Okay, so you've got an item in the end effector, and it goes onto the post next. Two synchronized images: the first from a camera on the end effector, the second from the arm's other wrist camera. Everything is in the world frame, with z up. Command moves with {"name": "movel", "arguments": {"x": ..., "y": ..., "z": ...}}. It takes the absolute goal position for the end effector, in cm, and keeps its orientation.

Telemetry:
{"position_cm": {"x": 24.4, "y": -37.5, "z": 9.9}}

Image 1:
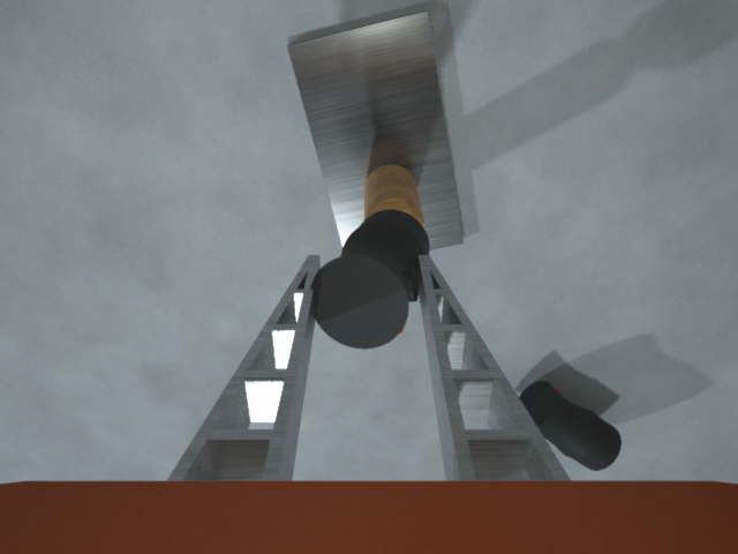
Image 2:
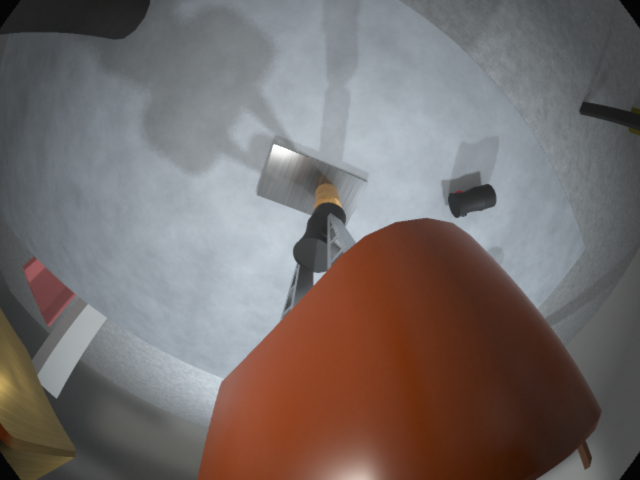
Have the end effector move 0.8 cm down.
{"name": "movel", "arguments": {"x": 24.4, "y": -37.5, "z": 9.1}}
